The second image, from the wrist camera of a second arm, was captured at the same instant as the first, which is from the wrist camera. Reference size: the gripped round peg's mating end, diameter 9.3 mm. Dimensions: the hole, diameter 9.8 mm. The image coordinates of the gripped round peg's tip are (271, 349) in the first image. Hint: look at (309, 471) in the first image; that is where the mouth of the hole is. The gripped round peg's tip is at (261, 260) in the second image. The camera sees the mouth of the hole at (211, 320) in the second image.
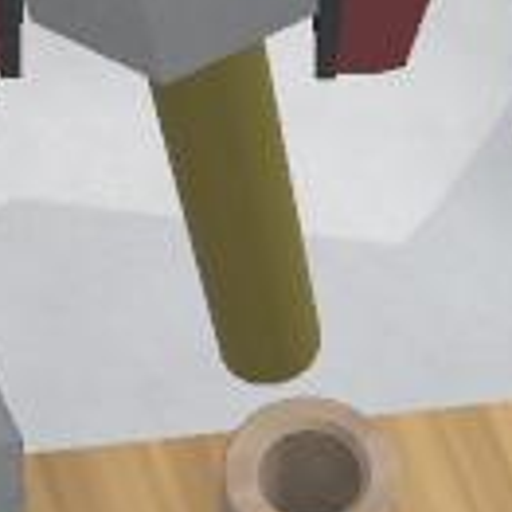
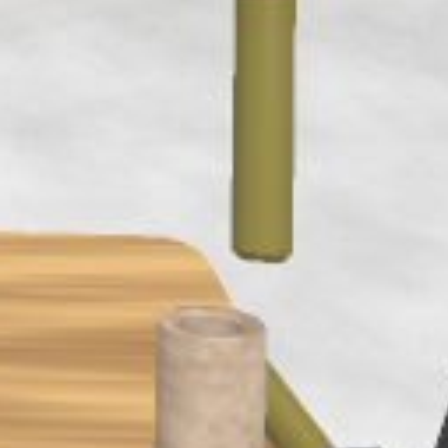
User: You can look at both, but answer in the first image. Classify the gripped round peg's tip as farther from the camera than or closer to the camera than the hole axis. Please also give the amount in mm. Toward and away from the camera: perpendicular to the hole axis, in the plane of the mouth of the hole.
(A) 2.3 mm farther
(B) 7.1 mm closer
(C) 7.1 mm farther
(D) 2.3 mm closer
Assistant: C
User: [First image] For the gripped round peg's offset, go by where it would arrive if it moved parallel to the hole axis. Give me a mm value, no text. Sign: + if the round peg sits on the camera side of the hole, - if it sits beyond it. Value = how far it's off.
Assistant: -7.1
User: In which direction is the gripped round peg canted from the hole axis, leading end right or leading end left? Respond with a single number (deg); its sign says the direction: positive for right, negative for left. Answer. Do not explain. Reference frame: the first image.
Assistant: 9
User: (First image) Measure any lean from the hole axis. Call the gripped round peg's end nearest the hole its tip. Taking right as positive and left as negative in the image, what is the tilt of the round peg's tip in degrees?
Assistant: 9°
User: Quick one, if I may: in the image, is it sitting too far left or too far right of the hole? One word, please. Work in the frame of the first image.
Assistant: left
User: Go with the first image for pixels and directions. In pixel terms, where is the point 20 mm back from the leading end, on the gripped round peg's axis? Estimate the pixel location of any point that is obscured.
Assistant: (242, 220)
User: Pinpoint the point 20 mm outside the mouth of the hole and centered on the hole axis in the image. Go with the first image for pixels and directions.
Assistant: (322, 355)
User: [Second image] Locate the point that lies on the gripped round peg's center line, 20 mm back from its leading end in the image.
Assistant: (263, 130)
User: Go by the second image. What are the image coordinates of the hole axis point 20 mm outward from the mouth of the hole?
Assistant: (213, 192)
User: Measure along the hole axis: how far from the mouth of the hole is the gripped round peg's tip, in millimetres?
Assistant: 9.0 mm
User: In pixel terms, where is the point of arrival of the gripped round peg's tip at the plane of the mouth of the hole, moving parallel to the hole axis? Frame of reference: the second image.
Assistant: (260, 317)
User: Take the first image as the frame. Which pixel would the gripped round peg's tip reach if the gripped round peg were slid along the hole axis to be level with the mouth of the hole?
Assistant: (268, 401)
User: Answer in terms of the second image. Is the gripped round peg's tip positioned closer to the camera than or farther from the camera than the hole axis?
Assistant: farther
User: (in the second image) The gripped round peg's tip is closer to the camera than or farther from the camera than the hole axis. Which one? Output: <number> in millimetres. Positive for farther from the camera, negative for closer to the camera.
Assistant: 4.2
